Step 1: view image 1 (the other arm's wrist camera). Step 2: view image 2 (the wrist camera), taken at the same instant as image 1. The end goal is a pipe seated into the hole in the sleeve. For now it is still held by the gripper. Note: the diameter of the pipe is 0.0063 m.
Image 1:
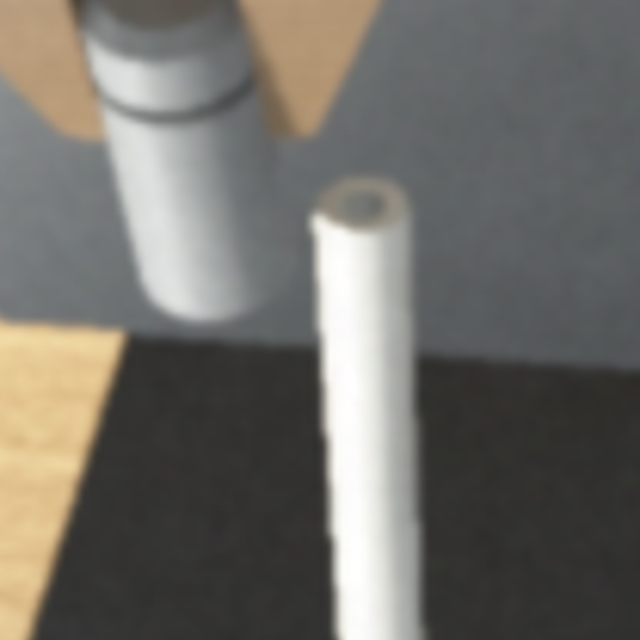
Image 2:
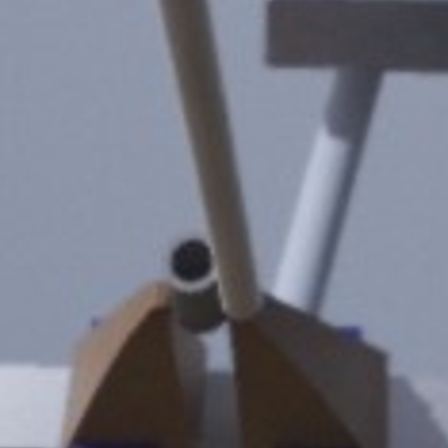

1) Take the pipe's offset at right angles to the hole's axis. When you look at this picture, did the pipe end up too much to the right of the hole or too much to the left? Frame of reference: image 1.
right
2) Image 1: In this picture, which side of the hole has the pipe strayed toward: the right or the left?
It has strayed toward the right.
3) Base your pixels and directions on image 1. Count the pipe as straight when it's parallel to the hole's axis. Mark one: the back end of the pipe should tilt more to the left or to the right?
right
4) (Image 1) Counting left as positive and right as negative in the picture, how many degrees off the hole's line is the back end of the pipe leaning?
4°
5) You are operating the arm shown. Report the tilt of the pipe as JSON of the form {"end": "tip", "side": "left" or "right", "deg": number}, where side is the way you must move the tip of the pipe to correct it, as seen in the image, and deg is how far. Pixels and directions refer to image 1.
{"end": "tip", "side": "left", "deg": 4}
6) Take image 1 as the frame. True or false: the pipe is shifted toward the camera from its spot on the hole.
False
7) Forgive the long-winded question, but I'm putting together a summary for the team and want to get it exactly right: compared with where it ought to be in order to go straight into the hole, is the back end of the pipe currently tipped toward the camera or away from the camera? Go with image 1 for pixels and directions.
Toward
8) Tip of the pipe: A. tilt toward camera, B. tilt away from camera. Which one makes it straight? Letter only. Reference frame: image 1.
A
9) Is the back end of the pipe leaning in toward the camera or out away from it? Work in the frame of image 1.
toward
